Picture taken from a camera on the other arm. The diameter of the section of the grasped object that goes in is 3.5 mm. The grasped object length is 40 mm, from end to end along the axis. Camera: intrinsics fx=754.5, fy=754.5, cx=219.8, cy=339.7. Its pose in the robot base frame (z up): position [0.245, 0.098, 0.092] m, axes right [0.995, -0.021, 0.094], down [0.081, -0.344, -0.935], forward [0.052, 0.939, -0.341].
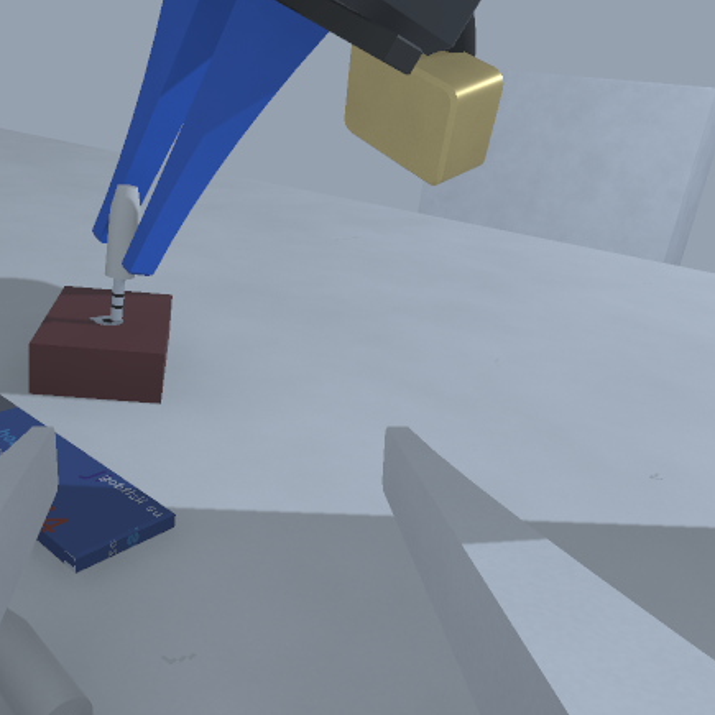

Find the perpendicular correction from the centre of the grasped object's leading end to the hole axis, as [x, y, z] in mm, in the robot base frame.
[-2.5, 3.0, 0.0]
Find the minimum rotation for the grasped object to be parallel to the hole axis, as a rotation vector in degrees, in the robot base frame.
[2, -2, 0]
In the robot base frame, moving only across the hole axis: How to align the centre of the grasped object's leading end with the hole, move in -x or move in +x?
-x
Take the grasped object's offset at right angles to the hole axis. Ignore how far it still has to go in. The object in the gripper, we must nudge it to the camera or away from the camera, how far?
Away from the camera, 3.2 mm.
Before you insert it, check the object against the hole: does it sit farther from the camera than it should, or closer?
Closer
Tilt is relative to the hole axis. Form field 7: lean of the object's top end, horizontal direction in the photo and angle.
Right, 2.1°
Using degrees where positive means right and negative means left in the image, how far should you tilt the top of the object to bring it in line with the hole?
-2.1°
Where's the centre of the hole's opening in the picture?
[108, 320]
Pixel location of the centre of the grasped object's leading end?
[115, 320]
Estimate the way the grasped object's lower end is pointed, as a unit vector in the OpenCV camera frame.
[-0.13, 0.95, 0.30]
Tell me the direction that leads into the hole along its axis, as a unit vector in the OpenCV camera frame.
[-0.09, 0.94, 0.34]
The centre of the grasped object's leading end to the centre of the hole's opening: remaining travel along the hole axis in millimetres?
1.3 mm
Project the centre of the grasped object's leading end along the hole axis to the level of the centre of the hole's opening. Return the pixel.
[115, 324]
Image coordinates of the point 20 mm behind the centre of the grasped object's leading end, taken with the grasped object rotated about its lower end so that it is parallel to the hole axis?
[119, 256]
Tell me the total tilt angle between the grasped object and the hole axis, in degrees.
3.1
